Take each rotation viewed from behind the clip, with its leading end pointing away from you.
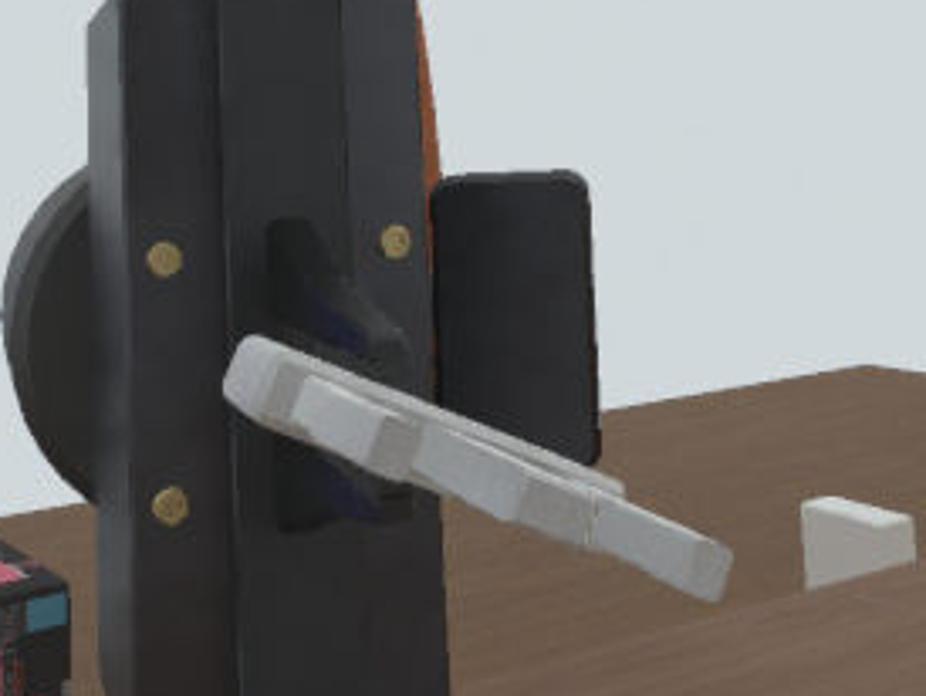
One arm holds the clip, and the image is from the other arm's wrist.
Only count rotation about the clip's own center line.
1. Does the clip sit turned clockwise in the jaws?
No
